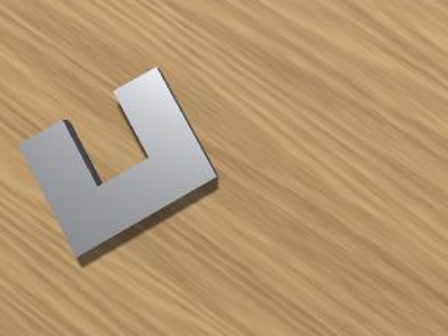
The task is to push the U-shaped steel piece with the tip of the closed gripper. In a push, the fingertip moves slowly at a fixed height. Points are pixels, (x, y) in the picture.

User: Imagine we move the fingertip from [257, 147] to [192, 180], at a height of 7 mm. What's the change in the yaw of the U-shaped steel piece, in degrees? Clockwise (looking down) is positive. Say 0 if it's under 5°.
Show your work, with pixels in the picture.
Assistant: In the picture, it goes mostly left.
The center of mass is at [123, 166].
The push's line passes below the center of mass.
Pushing left, below the center of mass, turns it clockwise.
Answer: 10
